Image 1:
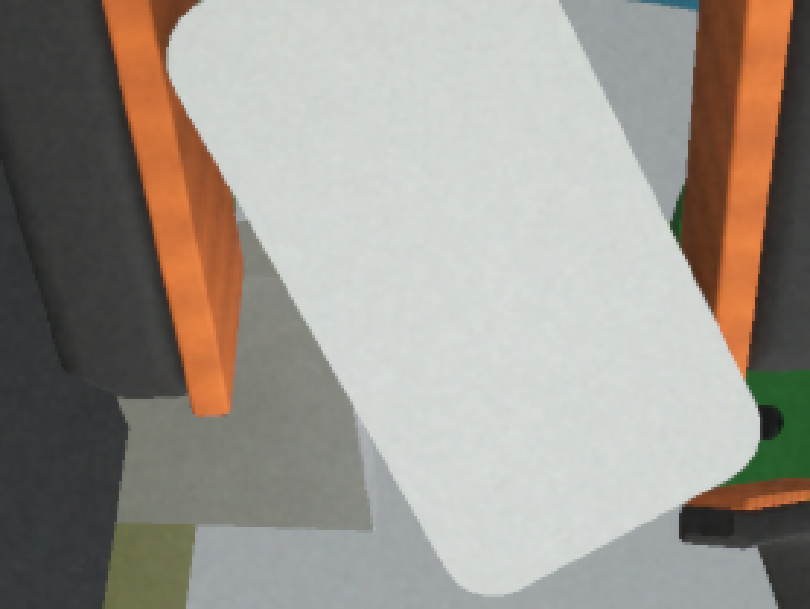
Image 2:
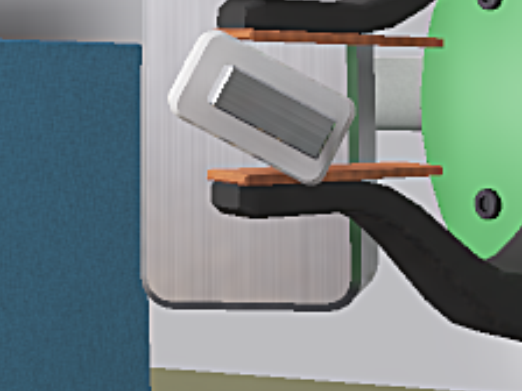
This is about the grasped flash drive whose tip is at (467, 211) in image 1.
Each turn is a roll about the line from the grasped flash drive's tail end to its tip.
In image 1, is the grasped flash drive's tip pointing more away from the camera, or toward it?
Away
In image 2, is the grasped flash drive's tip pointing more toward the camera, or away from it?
Toward
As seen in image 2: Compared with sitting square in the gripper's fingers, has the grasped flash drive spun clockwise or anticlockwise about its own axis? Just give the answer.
Clockwise
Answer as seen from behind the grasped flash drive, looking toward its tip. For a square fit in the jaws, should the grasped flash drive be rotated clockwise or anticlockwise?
Clockwise
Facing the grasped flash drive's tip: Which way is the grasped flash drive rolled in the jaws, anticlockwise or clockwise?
Clockwise
